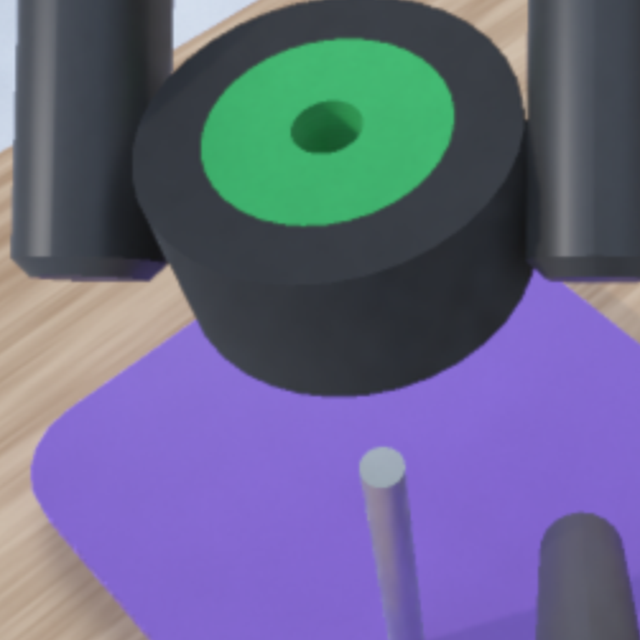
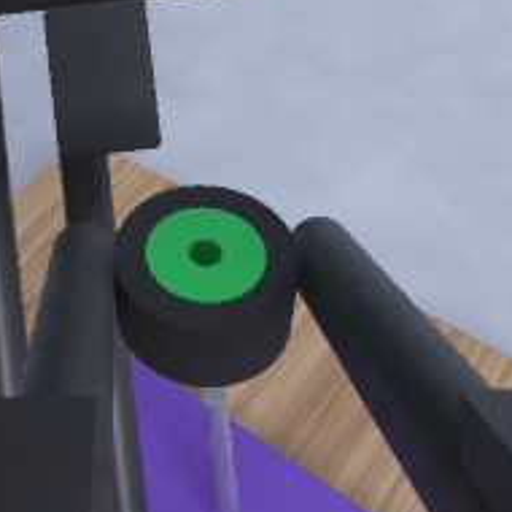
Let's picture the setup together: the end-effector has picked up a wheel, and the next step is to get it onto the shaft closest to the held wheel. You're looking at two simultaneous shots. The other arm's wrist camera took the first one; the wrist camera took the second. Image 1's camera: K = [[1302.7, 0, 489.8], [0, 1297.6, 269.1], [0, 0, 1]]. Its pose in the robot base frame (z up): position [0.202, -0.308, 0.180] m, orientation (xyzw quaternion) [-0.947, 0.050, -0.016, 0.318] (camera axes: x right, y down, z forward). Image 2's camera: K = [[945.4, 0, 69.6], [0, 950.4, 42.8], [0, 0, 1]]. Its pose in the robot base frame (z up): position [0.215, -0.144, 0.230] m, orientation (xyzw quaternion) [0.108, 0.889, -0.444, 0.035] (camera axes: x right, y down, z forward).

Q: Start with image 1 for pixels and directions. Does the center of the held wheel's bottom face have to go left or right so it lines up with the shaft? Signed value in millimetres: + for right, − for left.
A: -1
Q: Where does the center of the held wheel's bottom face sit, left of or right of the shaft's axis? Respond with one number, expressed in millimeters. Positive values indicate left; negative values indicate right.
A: -1
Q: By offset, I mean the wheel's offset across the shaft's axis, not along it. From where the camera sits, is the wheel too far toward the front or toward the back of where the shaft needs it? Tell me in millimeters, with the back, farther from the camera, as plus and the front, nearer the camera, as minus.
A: +3 mm
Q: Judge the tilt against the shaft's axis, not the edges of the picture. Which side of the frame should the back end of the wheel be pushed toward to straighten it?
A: Right
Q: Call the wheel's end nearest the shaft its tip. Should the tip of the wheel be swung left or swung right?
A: It should be swung left.
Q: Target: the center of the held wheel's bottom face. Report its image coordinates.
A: (363, 252)
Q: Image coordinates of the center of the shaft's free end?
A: (382, 467)
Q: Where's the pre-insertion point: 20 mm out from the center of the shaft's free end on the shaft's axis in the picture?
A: (366, 358)
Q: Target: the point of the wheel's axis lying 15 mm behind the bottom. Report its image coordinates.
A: (327, 128)
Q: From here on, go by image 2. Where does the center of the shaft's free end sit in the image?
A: (214, 396)
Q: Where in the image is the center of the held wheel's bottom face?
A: (202, 312)
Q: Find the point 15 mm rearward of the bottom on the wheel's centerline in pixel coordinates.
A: (205, 253)
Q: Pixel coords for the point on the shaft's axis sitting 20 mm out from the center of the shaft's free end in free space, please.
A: (206, 334)
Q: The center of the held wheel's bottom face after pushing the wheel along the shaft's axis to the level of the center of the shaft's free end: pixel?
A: (215, 413)
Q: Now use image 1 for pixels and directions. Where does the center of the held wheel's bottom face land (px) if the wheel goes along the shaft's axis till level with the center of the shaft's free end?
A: (387, 438)
